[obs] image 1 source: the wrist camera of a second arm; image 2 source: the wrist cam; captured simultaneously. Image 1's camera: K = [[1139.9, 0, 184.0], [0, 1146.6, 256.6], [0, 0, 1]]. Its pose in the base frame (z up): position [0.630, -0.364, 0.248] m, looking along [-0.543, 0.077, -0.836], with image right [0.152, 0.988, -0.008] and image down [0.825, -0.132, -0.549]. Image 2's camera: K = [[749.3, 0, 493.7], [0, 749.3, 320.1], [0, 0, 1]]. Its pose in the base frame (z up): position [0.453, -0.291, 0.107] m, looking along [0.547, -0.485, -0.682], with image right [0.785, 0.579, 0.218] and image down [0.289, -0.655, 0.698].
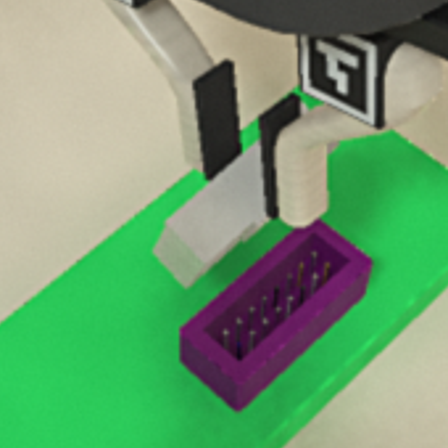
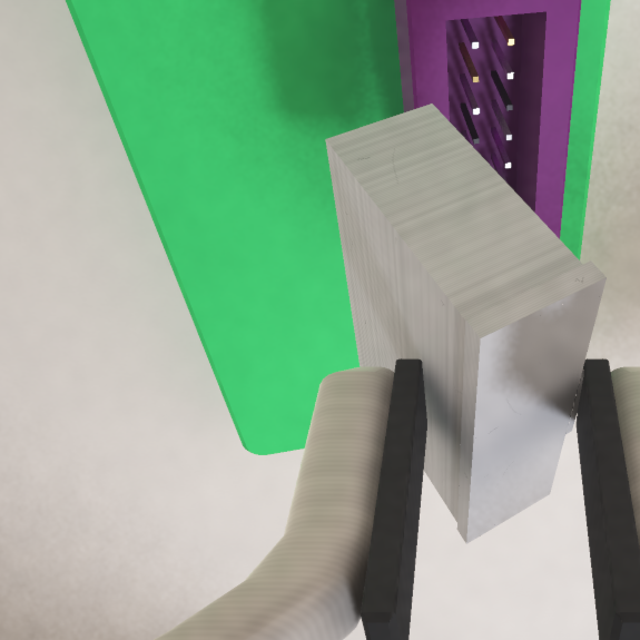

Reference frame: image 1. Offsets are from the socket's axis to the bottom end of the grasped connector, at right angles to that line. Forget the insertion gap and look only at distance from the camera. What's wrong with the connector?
Too far from the camera.

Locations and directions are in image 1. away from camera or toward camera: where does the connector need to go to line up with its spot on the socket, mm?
toward camera, 9.5 mm

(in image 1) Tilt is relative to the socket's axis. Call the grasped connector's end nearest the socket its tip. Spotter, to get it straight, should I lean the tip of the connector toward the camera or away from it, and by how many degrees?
Toward the camera, 19°

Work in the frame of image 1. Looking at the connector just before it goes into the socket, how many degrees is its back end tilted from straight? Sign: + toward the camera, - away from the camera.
+19°

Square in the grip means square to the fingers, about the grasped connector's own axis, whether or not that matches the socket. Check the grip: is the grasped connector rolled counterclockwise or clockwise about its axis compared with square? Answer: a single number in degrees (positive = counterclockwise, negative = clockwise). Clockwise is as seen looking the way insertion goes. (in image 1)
-4

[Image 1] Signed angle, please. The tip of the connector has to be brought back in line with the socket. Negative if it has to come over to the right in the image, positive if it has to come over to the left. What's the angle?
-11°

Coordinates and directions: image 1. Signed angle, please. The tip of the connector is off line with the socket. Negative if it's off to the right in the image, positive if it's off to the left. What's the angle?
11°
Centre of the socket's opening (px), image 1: (278, 294)
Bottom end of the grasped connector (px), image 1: (229, 217)
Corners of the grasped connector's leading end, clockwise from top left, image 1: (152, 252), (270, 147), (303, 183), (186, 289)
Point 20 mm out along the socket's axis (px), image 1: (283, 244)
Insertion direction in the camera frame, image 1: [0.01, 0.55, 0.84]
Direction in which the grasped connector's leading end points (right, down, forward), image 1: [-0.15, 0.23, 0.96]
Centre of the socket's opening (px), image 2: (495, 160)
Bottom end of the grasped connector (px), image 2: (389, 255)
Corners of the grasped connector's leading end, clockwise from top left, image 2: (324, 137), (430, 101), (433, 334), (359, 369)
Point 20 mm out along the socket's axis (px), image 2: (535, 261)
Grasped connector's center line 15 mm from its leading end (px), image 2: (460, 350)
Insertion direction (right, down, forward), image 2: [-0.22, -0.70, 0.68]
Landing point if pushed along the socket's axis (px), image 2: (374, 177)
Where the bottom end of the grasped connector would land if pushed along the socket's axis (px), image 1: (227, 255)

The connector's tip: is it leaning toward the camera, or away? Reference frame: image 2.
toward

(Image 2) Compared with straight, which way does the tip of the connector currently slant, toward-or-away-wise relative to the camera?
Toward the camera
